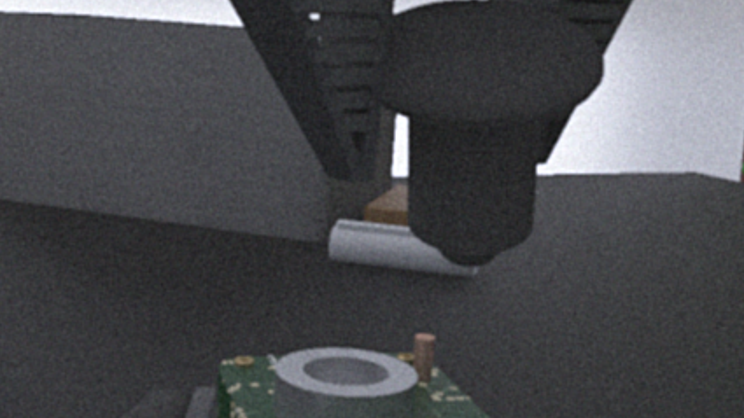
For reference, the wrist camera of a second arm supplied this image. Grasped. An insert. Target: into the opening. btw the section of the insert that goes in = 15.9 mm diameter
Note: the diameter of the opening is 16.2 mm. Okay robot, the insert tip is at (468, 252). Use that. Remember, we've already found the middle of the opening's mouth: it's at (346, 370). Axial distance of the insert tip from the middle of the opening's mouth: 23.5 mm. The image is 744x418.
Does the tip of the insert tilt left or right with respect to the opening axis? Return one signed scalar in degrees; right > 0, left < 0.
+3
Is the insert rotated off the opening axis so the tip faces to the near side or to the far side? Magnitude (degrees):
21° to the far side
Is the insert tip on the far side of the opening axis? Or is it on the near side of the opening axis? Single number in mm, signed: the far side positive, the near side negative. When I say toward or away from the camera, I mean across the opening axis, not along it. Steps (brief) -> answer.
Tip at (468, 252), opening at (346, 370)
Gap along the axis ≈ 23.5 mm
Pushed straight in, it lands at (458, 374)
Its miss has a component of 6.6 px to the far side
Scale that way ≈ 1.75 px/mm
Offset = 6.6 / 1.75 = 3.8 mm
Answer: +3.8
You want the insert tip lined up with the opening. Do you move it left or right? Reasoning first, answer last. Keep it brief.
Tip at (468, 252), opening at (346, 370)
Gap along the axis ≈ 23.5 mm
Pushed straight in, it lands at (458, 374)
Its miss has a component of 111.9 px right
Scale that way ≈ 5.38 px/mm
Offset = 111.9 / 5.38 = 20.8 mm
Answer: left
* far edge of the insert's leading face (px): (467, 237)
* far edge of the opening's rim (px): (349, 357)
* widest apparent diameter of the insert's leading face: 54 px
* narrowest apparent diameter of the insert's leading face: 30 px
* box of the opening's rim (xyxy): [303, 356, 389, 386]
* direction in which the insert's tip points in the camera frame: [0.02, 0.88, 0.48]
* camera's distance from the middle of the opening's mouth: 20.4 cm
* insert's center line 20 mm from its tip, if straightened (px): (477, 144)
